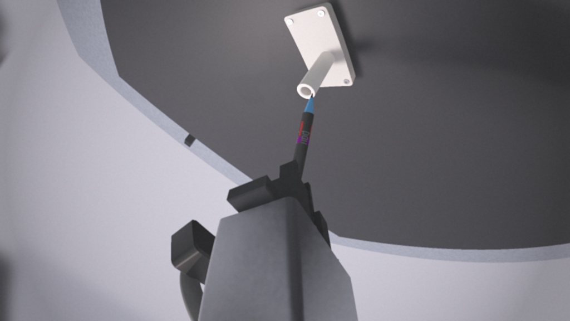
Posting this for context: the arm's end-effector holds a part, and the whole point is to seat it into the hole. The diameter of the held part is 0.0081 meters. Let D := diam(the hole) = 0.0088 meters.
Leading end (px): (312, 93)
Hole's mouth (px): (305, 91)
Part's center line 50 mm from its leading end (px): (299, 160)
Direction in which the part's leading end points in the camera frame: [0.21, -0.96, 0.19]
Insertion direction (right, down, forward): [0.44, -0.80, 0.41]
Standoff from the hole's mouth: 3.3 mm
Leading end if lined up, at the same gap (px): (304, 94)
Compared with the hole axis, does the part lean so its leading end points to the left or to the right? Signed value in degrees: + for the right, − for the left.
-17
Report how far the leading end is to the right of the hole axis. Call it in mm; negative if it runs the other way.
4.8
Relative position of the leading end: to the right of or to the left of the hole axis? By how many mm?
Right, 4.8 mm
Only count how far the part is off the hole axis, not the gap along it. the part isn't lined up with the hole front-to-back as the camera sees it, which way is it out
forward, toward the camera
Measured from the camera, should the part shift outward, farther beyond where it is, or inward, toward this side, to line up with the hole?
Outward
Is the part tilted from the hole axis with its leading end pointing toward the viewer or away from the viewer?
Toward
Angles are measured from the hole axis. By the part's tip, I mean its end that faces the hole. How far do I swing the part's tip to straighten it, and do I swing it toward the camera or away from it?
11°, away from the camera
